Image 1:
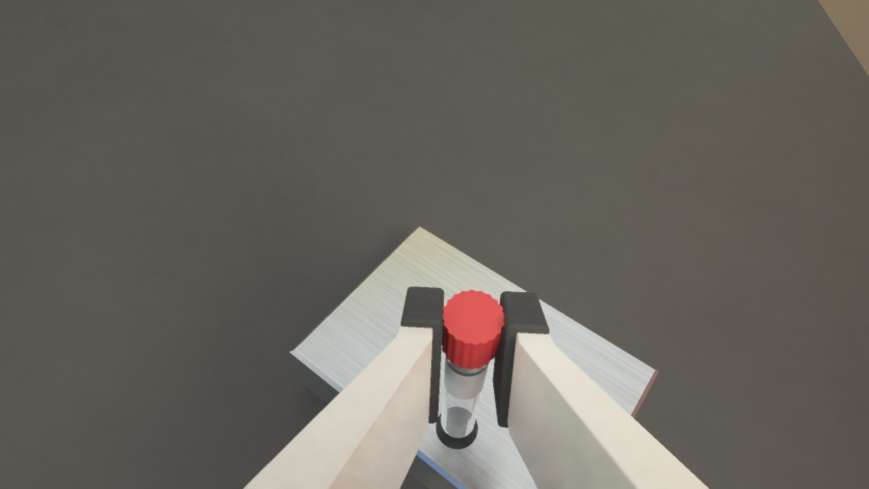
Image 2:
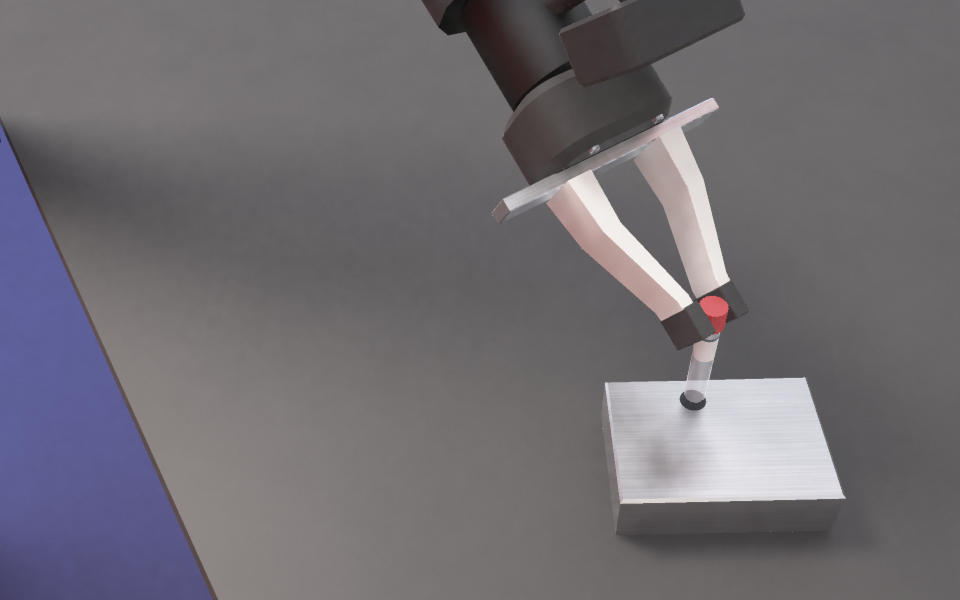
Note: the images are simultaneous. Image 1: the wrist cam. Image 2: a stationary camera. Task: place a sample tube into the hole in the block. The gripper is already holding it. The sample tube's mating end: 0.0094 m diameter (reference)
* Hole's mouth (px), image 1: x=456, y=427
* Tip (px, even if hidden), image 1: x=457, y=421
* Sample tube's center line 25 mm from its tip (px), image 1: x=462, y=386
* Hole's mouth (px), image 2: x=692, y=400
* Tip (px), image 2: x=694, y=394
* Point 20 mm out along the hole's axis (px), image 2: x=699, y=372
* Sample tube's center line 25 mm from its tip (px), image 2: x=702, y=359
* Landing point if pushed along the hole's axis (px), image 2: x=693, y=400
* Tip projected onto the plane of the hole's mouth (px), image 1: x=456, y=426
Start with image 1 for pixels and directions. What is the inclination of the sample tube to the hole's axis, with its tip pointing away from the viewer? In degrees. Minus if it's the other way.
0.0
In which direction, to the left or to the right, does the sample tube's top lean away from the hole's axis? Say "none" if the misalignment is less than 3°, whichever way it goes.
none
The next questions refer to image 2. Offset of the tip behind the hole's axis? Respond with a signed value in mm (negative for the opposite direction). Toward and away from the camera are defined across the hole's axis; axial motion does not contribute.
-0.2
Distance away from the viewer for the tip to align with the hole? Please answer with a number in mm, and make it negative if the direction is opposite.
0.2
